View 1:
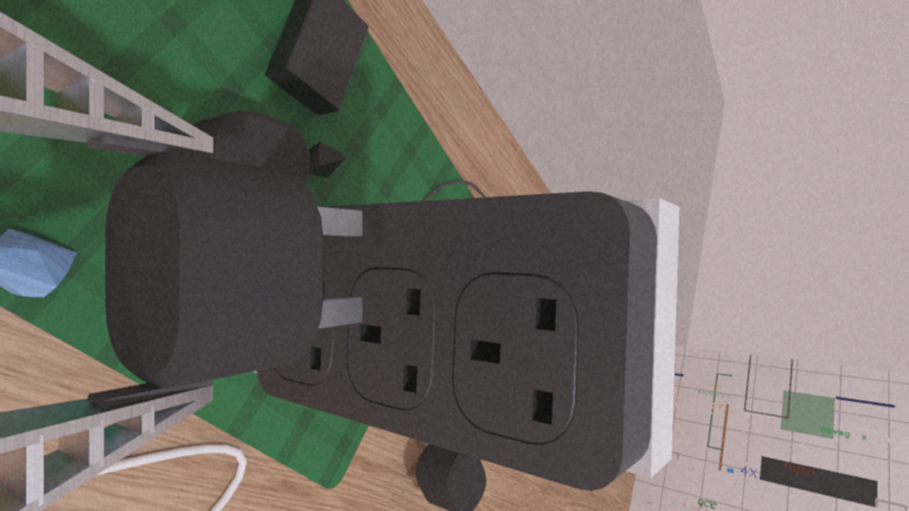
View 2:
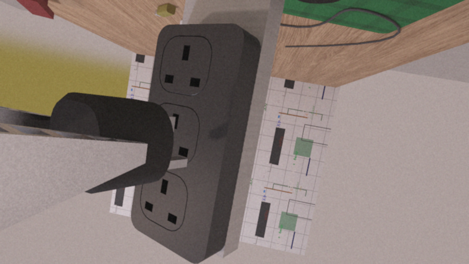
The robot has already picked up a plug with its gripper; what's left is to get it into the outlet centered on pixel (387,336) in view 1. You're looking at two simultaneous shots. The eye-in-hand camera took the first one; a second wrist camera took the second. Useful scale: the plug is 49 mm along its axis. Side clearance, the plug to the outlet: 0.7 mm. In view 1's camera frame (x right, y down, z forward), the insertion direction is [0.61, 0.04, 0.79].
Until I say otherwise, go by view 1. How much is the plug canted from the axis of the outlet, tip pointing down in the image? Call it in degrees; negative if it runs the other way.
-3
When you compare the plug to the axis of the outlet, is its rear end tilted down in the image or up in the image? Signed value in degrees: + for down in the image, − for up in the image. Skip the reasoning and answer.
+3
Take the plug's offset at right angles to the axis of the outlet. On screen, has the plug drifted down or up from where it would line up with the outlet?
Up
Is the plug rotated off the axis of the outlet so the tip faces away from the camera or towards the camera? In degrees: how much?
2° away
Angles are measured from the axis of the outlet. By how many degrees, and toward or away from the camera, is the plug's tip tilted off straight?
2 degrees, away from the camera.
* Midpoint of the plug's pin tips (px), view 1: (333,266)
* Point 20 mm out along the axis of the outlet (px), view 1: (335,342)
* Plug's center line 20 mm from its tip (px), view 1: (268,267)
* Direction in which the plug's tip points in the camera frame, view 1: [0.58, 0.00, 0.82]
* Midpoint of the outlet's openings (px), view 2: (173,132)
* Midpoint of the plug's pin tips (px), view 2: (170,138)
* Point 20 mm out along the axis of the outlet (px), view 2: (147,132)
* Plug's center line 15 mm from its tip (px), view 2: (146,139)
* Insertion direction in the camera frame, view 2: [0.54, 0.03, 0.84]
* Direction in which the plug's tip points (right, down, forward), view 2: [0.58, 0.00, 0.82]
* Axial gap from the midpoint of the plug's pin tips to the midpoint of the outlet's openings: 21.4 mm
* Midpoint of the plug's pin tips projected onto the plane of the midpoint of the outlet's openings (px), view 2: (197,138)
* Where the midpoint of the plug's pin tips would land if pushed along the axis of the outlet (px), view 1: (389,268)
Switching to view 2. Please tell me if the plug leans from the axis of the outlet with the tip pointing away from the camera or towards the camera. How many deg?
3° towards
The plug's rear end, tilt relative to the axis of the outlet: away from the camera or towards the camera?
Away
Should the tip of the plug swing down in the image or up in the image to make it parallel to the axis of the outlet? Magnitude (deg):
1° down
